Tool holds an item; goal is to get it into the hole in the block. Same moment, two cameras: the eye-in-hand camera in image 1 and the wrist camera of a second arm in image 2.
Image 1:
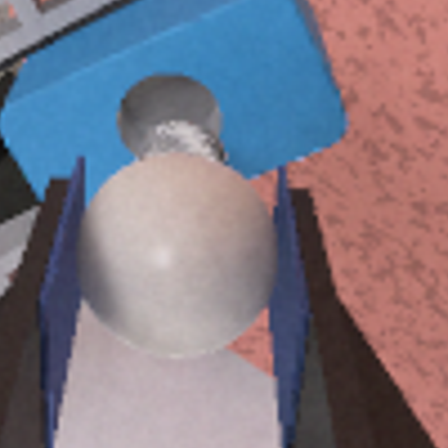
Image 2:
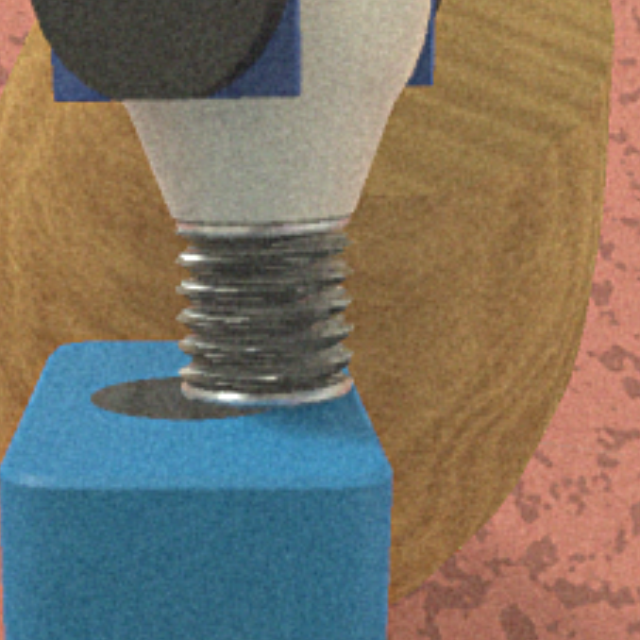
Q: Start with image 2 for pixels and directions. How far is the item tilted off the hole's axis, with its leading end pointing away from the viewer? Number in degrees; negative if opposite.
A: -1
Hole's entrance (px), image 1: (169, 121)
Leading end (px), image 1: (181, 160)
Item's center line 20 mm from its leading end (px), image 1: (178, 220)
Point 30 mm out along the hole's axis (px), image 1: (161, 218)
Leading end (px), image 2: (266, 392)
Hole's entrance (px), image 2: (187, 397)
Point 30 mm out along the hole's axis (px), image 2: (187, 3)
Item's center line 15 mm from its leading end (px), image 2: (262, 199)
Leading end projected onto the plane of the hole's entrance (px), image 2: (266, 400)
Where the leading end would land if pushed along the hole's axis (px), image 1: (181, 159)
